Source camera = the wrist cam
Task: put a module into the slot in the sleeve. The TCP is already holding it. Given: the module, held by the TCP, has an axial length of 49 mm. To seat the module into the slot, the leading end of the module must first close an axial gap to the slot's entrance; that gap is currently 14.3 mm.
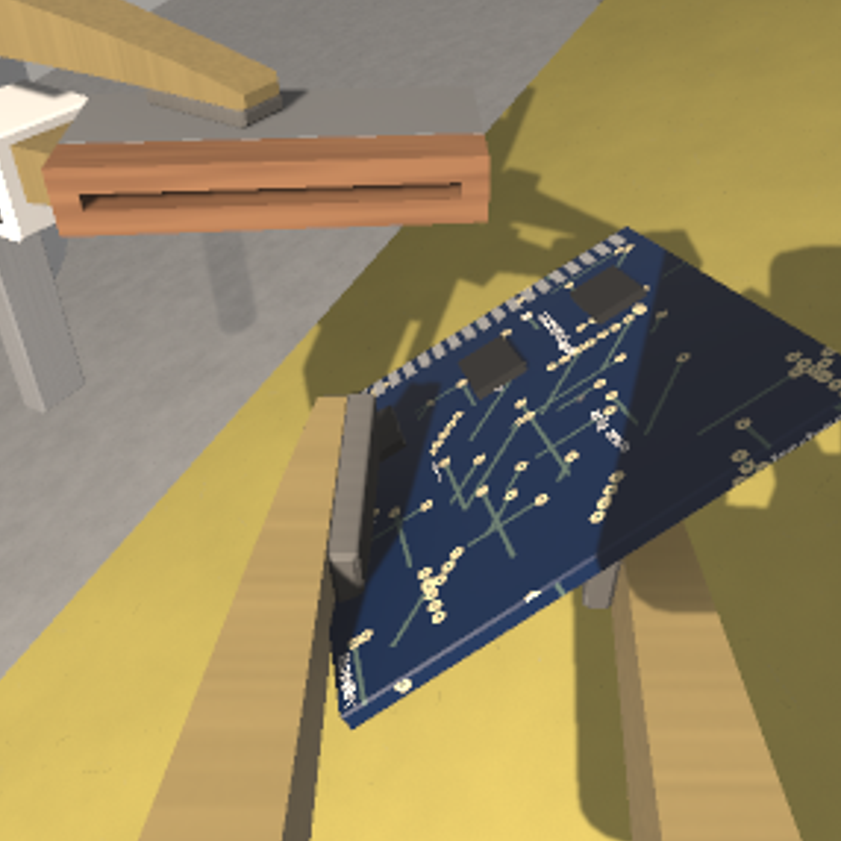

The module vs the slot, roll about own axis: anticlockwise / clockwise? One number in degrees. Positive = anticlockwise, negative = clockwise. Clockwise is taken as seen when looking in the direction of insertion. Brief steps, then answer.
Across its leading end, its midline runs from (309, 430) to (626, 232)
Matched to the slot, that would run from (277, 351) to (644, 312)
So it's rolled about 28° anticlockwise
=> 28

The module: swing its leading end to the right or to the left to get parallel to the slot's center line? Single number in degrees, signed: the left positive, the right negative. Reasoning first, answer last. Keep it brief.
Leading end at (468, 331)
30 mm back along its center line: (540, 439)
If it were straight, that would be at (495, 515)
The difference has a component of 38.3 px to the right
At about 11.04 px/mm, that's 38.3 / 11.04 = 3.5 mm
Its tail end leans asin(3.5 / 30) = 7° that way, so its leading end points to the left
=> -7

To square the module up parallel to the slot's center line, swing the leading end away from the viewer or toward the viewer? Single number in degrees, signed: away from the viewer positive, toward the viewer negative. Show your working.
Leading end at (468, 331)
30 mm back along its center line: (540, 439)
If it were straight, that would be at (495, 515)
The difference has a component of 66.0 px toward the viewer
At about 8.33 px/mm, that's 66.0 / 8.33 = 7.9 mm
Its tail end leans asin(7.9 / 30) = 15° that way, so its leading end points away from the viewer
=> -15

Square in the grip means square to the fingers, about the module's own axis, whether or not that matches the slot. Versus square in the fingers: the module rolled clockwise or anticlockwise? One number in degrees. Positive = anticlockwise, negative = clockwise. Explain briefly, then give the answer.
Across its leading end, its midline runs from (309, 430) to (626, 232)
Square in the fingers, that would run from (276, 342) to (643, 320)
So it's rolled about 30° anticlockwise
=> 30

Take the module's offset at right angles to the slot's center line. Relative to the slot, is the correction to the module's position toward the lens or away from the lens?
Toward the lens

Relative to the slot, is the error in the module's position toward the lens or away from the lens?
Away from the lens

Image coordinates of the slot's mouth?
(274, 196)

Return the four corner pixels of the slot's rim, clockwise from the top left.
(78, 194), (461, 182), (461, 198), (82, 211)

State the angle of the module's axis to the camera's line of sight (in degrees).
22

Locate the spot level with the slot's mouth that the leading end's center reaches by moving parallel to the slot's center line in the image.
(459, 268)
